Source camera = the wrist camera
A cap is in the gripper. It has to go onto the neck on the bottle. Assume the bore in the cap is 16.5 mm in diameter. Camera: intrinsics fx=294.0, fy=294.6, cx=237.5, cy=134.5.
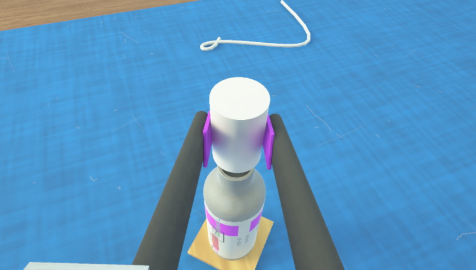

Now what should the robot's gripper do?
It's lined up and straight, so push it straight on.
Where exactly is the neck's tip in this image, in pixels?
(236, 164)
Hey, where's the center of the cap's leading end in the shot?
(236, 152)
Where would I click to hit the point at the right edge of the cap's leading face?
(260, 153)
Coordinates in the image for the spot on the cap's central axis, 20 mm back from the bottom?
(238, 118)
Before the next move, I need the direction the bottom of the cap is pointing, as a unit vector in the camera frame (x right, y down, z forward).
[-0.03, 0.63, 0.78]
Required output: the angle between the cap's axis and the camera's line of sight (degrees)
35 degrees
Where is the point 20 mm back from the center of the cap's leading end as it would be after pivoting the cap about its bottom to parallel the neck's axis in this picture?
(238, 118)
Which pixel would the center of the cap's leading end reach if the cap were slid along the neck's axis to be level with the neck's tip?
(236, 164)
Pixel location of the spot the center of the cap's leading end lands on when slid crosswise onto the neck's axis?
(236, 152)
